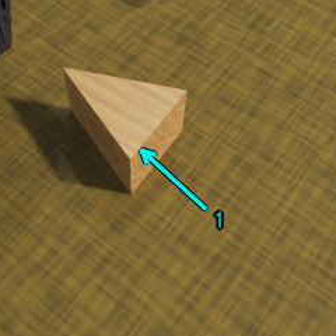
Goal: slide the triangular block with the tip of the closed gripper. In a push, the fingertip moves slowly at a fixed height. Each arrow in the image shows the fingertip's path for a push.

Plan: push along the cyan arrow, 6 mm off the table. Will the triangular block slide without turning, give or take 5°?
Yes
